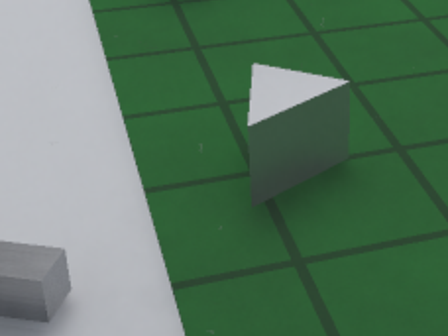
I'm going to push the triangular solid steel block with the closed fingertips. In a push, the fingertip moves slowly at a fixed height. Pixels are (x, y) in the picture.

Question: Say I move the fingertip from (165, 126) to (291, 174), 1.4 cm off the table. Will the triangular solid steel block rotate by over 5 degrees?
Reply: Yes

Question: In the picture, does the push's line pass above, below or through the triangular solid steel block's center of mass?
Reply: Below it

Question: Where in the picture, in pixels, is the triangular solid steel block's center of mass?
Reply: (285, 128)

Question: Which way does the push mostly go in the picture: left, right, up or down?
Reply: right
